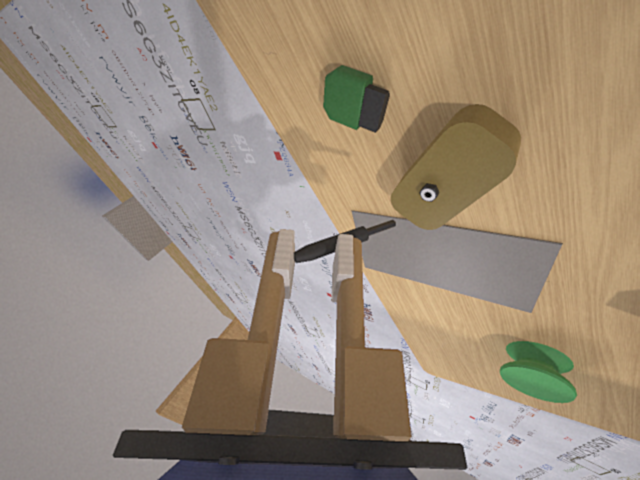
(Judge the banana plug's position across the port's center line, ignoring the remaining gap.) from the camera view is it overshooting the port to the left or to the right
to the left

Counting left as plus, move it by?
-8 mm

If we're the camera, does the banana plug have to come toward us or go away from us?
away from us

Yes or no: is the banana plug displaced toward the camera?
Yes

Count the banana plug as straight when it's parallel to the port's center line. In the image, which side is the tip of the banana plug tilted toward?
Right

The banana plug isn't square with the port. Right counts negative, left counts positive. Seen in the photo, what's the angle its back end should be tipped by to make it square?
-32°
